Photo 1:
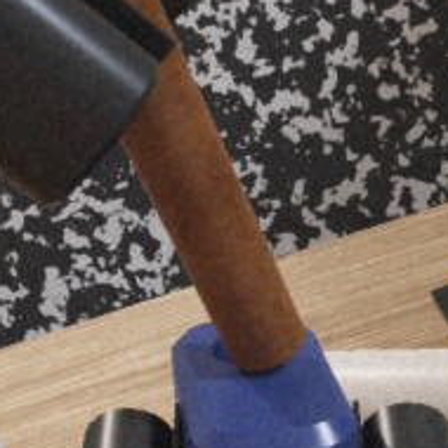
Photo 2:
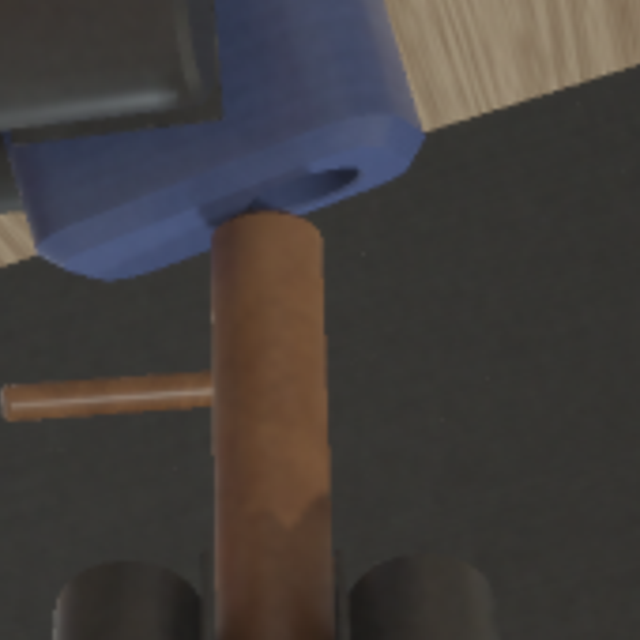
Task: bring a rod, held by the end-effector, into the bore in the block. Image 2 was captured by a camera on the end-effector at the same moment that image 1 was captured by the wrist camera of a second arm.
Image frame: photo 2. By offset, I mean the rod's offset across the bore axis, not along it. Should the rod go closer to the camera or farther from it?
Closer
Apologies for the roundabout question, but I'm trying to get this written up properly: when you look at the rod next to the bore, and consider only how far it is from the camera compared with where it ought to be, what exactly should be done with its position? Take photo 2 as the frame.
Move it closer to the camera
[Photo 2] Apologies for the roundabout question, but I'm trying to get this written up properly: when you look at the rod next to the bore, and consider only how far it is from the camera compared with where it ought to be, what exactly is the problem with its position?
It's too far from the camera
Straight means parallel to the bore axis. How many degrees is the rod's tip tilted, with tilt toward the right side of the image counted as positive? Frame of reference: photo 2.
13.0°
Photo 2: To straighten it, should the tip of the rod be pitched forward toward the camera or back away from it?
The tip should be pitched forward toward the camera.
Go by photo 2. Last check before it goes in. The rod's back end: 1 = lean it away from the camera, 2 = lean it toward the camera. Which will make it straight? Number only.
1
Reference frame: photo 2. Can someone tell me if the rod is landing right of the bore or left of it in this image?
It's landing left of it.
